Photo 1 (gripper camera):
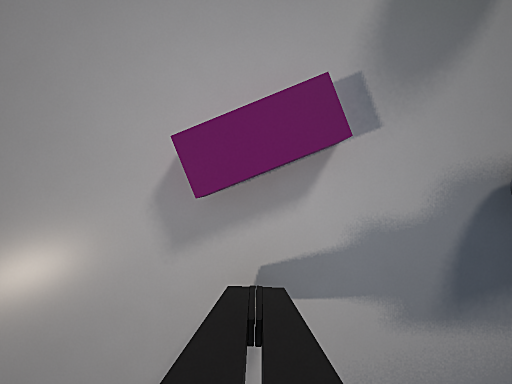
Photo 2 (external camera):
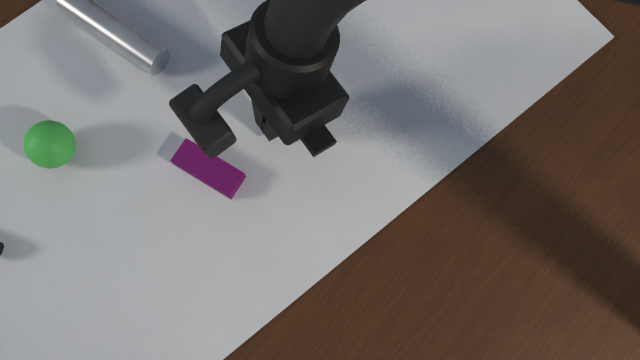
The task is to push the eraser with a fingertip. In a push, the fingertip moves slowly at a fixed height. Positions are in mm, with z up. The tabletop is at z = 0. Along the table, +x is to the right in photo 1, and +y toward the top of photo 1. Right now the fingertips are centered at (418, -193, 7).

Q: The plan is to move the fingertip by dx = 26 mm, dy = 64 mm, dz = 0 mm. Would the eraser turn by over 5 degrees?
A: Yes.

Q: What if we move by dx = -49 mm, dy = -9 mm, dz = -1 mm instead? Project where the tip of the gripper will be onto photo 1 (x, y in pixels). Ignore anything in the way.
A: (134, 316)

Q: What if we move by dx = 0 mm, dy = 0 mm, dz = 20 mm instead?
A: (254, 334)
